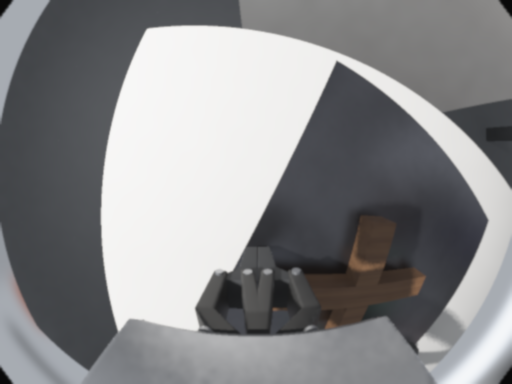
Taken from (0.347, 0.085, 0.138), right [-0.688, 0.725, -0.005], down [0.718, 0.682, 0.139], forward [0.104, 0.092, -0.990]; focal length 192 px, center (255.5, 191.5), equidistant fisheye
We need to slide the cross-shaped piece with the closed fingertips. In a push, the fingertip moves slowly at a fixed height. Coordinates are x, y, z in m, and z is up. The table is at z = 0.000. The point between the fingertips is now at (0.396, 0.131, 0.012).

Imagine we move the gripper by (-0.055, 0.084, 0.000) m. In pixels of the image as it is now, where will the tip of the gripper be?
(371, 269)

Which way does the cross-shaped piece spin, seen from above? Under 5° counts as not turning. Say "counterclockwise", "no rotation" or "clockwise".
clockwise
